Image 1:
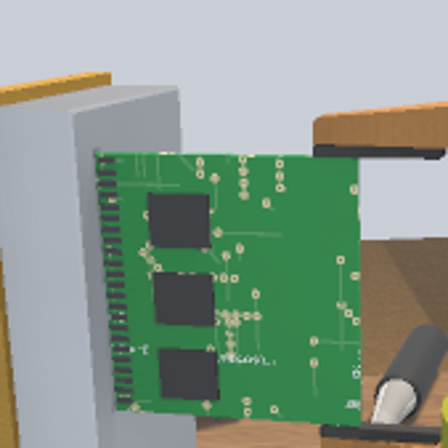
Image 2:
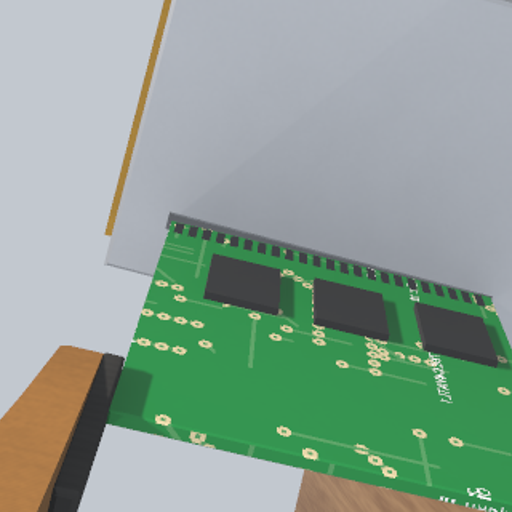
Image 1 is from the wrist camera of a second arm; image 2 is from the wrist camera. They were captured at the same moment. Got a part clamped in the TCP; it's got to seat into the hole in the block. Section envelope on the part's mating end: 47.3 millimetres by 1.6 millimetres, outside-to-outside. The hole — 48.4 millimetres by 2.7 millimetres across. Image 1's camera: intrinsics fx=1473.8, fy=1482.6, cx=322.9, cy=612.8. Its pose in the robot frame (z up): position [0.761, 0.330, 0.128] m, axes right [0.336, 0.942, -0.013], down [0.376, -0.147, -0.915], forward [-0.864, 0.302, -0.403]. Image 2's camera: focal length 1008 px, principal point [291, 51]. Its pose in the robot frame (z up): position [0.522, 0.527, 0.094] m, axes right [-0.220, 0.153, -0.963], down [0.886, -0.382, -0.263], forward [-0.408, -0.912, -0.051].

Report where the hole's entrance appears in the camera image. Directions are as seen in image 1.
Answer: [105, 284]
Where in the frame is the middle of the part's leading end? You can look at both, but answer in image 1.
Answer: [106, 285]
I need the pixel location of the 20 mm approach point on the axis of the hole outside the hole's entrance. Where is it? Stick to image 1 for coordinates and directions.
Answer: [207, 289]
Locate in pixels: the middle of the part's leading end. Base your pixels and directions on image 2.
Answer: [330, 263]
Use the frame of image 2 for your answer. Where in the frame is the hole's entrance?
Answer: [330, 262]
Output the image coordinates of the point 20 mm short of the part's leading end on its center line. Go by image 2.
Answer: [335, 330]
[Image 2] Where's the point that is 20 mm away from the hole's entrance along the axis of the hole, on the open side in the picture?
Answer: [335, 328]
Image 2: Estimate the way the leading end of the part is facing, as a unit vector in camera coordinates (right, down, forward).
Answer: [0.01, -0.21, 0.98]
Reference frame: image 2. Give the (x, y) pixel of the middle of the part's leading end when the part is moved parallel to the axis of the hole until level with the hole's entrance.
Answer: [330, 263]
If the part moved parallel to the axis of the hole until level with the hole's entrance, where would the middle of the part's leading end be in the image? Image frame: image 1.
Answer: [105, 285]
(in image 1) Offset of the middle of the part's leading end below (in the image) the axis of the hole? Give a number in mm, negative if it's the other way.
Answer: 0.1
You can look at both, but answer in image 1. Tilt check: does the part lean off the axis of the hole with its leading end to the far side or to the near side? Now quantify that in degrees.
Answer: 0.6° to the far side
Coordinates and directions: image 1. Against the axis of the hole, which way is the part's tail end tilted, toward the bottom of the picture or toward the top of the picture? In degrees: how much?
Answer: 0.1° up
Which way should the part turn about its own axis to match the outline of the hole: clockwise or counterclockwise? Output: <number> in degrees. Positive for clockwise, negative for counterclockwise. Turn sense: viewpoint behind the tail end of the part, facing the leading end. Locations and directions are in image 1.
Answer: 1.4
